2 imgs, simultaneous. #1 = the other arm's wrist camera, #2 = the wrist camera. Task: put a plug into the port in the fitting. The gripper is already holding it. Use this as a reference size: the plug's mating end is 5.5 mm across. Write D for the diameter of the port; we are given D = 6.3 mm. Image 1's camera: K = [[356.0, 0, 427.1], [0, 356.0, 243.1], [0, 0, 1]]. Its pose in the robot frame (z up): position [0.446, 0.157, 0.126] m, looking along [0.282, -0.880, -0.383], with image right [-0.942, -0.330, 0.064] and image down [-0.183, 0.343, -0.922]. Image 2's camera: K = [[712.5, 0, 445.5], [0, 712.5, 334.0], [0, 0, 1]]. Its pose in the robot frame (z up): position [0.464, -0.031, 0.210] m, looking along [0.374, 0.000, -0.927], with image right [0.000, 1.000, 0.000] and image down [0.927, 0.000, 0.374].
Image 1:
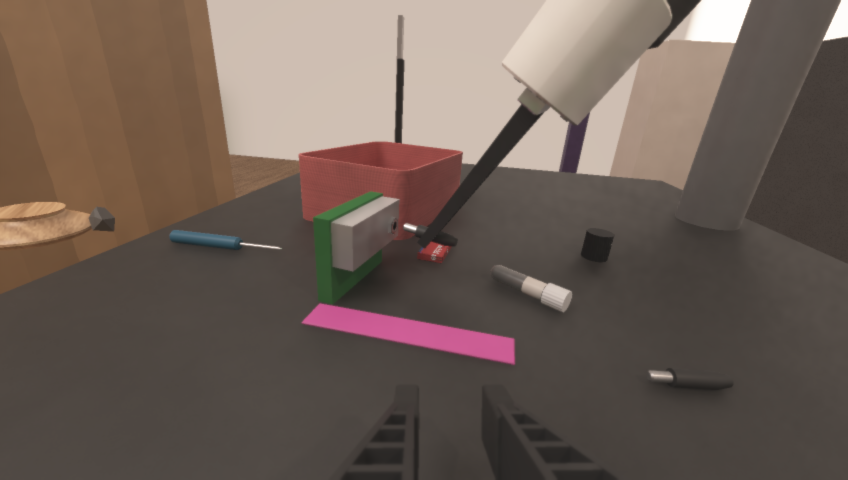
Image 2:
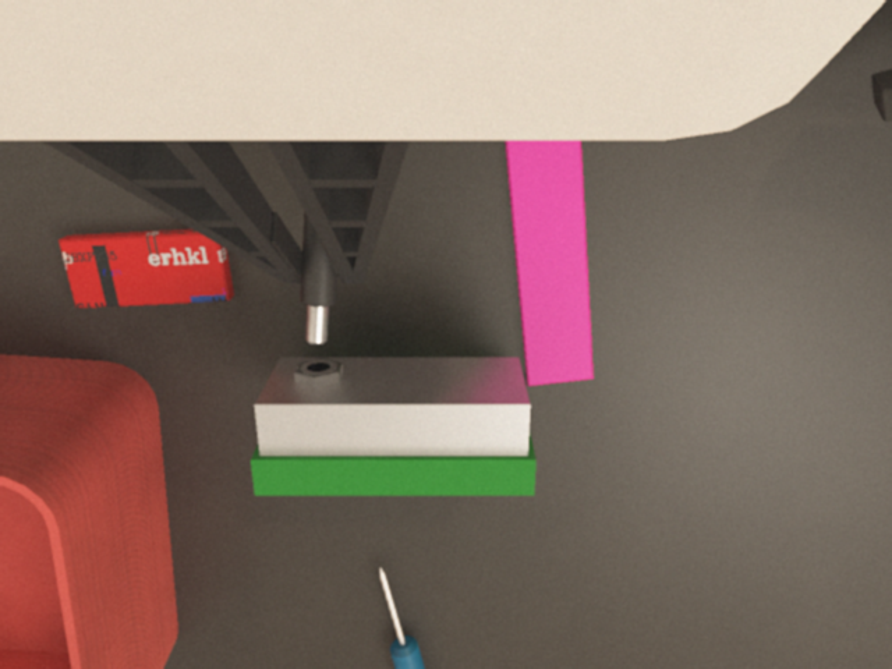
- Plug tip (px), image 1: (404, 226)
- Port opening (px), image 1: (394, 225)
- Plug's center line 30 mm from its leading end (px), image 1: (442, 238)
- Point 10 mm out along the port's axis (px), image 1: (407, 228)
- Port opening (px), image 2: (318, 367)
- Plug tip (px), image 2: (316, 342)
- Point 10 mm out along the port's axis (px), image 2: (316, 332)
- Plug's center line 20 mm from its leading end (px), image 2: (320, 266)
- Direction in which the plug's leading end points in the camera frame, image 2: [-0.10, 0.95, 0.30]
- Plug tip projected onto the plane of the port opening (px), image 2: (318, 368)
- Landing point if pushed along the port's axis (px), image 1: (394, 224)

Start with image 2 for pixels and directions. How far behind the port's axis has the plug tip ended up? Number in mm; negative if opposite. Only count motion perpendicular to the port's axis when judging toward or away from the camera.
-0.8

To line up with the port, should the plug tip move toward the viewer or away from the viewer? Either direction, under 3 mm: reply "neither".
neither

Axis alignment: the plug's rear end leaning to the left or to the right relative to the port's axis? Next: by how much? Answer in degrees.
Right, 7°

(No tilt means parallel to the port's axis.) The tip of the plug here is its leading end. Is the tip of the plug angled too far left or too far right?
Too far left

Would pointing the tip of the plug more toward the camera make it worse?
Yes
